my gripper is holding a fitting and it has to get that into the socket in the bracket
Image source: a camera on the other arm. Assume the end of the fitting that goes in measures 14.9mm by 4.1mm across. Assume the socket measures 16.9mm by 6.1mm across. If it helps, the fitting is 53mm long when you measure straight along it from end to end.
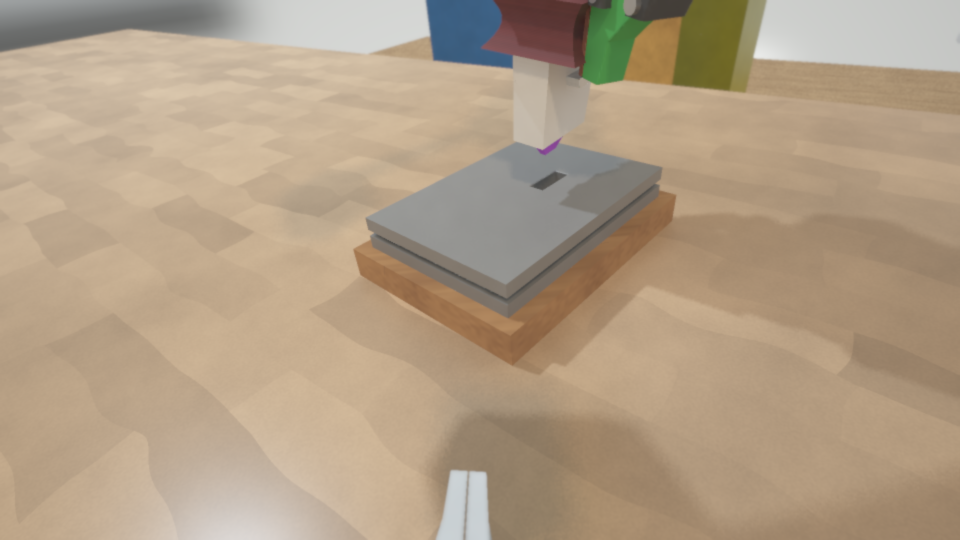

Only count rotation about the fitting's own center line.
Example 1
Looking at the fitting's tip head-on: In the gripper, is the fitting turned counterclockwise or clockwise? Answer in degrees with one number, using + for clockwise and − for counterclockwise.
27.7
